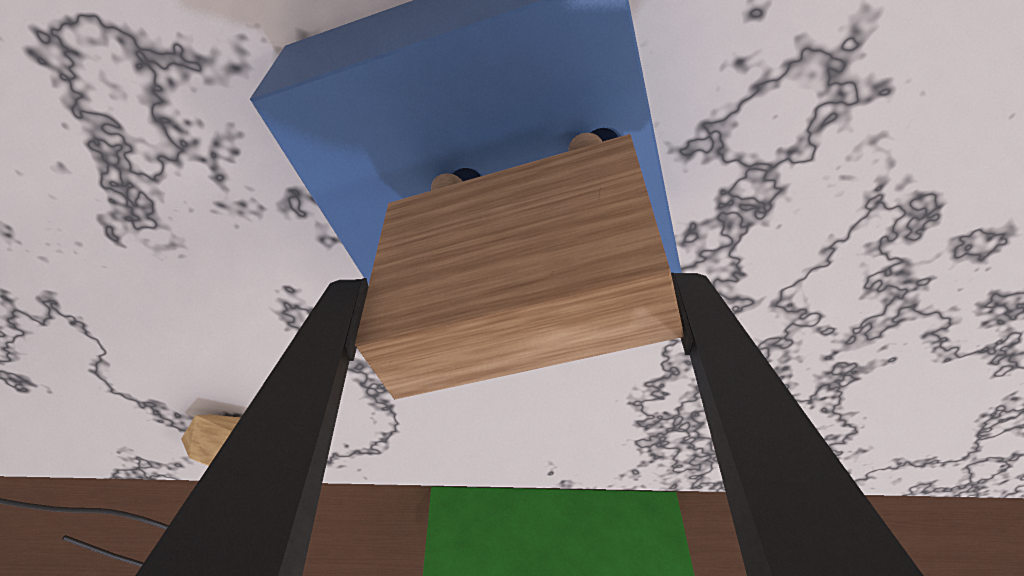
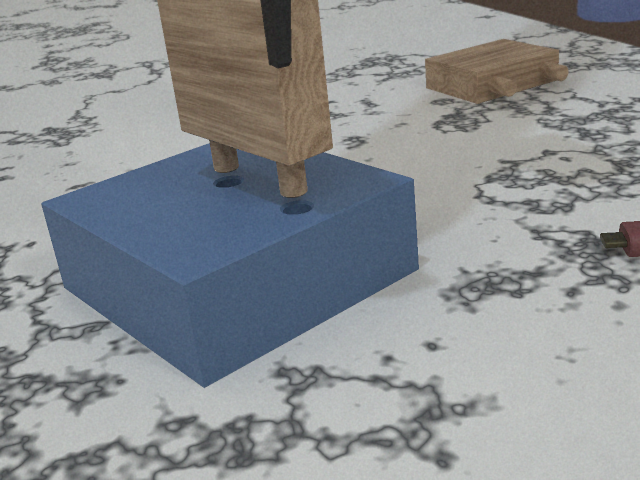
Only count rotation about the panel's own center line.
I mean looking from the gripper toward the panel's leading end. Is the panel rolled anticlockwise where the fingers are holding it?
yes
